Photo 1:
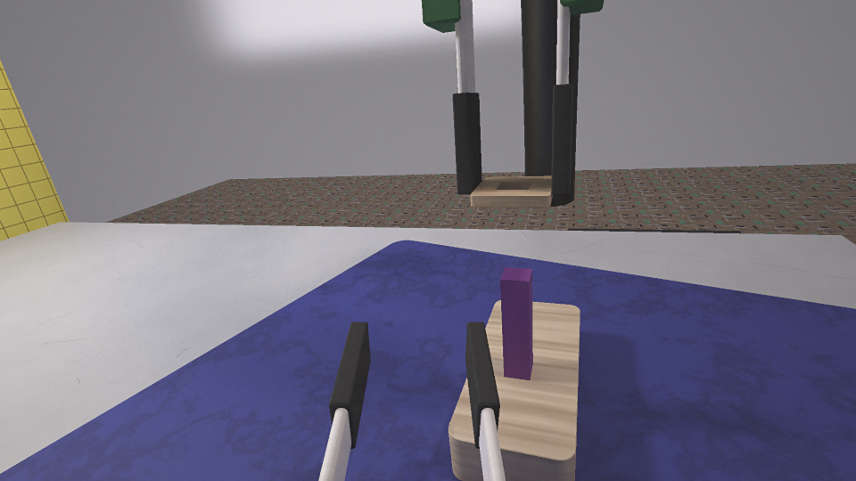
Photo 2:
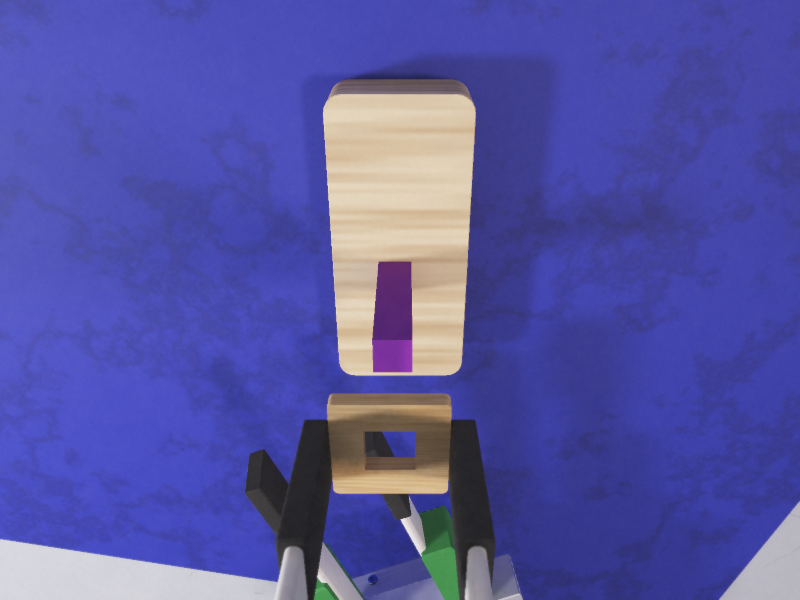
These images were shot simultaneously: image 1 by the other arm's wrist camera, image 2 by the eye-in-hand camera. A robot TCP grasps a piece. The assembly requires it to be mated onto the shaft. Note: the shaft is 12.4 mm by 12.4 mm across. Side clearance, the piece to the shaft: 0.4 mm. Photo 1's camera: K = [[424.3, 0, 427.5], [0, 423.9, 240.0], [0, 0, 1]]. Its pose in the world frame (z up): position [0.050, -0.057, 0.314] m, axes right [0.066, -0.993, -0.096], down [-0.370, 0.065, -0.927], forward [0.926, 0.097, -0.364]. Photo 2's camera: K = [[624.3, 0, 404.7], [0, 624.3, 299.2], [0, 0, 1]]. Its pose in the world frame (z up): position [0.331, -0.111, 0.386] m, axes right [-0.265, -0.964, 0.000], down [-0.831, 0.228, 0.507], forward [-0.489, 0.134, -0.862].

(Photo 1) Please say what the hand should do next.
It's lined up and straight, so push it straight on.
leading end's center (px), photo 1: (514, 196)
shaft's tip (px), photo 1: (516, 274)
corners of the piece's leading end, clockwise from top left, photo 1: (486, 187), (555, 186), (549, 207), (470, 207)
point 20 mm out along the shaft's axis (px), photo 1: (515, 232)
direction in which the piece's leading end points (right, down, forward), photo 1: [0.10, 0.93, 0.36]
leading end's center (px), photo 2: (390, 438)
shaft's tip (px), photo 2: (392, 356)
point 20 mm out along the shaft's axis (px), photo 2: (391, 397)
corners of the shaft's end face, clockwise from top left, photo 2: (372, 340), (412, 340), (412, 372), (373, 372)
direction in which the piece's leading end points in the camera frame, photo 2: [0.00, -0.51, 0.86]
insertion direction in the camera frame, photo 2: [0.00, -0.51, 0.86]
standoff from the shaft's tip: 36.1 mm
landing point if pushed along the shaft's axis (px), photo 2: (392, 357)
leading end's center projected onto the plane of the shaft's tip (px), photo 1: (516, 274)
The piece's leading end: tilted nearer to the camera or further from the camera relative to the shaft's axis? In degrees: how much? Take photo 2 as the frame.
0 deg
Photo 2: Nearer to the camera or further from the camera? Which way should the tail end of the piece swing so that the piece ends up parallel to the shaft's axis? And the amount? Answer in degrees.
0 deg
